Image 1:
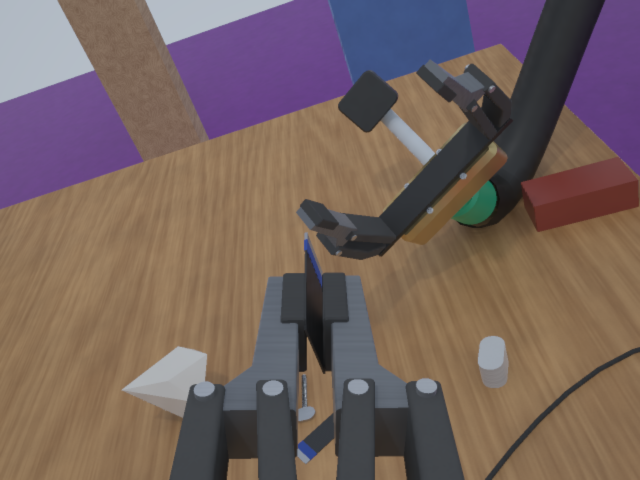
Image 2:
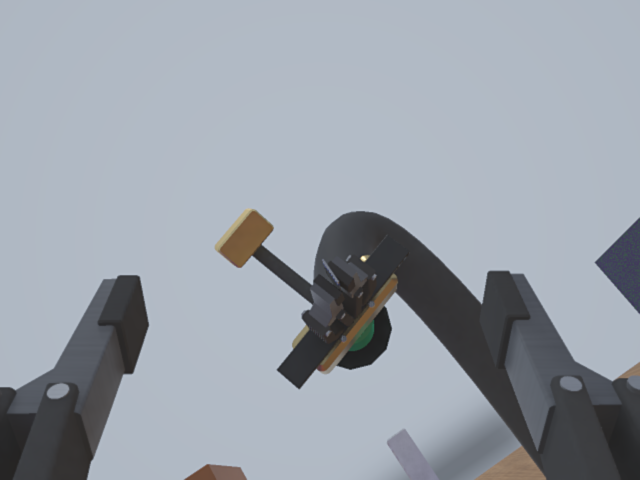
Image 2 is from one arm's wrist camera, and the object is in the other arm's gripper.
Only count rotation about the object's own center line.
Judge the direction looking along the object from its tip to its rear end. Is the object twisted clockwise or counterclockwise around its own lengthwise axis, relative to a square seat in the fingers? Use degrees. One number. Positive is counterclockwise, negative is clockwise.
-17.2
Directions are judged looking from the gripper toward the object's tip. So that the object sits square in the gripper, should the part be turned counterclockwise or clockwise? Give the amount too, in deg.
clockwise, 17.2°
